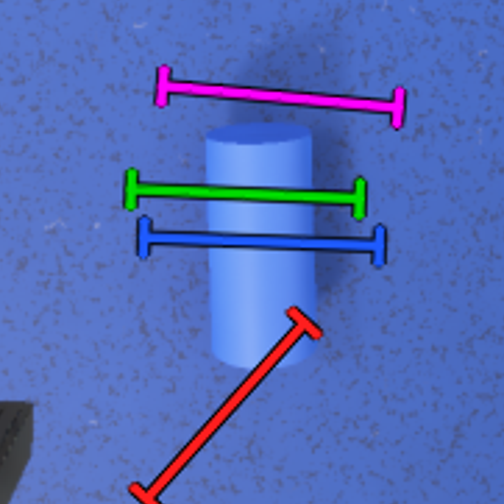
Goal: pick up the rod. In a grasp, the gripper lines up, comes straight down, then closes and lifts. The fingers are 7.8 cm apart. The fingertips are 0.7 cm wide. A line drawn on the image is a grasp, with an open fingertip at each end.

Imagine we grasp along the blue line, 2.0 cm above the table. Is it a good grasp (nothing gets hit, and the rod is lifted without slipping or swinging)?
Yes.
